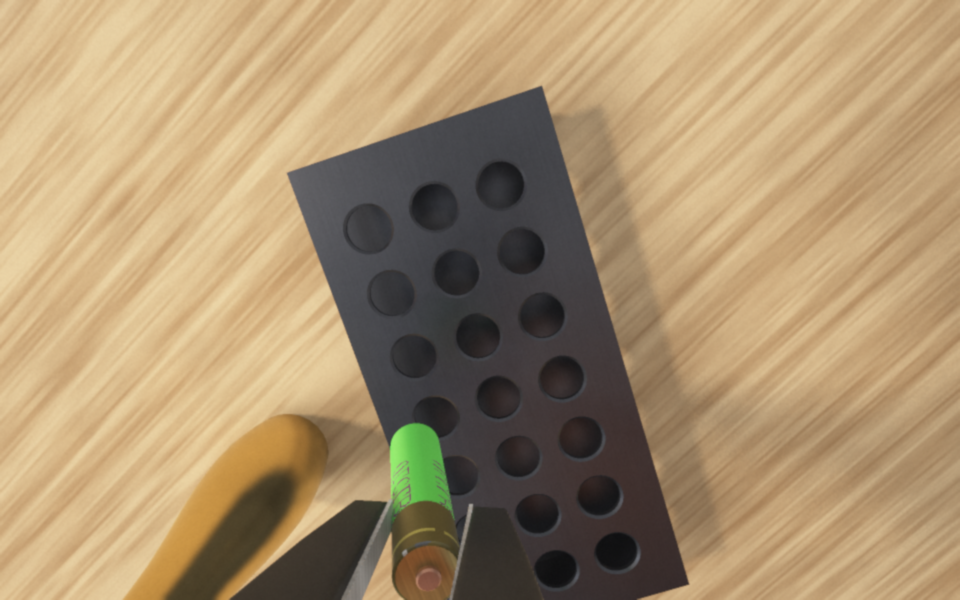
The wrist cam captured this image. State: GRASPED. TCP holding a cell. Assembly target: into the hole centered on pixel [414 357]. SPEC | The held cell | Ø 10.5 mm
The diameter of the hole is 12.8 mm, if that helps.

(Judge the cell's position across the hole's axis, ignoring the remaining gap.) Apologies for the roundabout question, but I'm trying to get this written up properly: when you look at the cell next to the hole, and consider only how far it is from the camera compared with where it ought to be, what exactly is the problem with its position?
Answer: It's too far from the camera
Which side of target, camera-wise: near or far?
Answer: Far.
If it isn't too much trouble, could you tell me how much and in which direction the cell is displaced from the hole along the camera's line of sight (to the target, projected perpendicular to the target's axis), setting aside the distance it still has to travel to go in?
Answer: 6 mm away from the camera
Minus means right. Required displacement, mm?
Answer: 7 mm
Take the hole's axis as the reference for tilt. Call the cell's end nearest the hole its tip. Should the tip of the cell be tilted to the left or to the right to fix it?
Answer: The tip should be tilted to the right.
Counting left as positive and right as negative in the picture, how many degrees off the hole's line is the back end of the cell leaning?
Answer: -9°
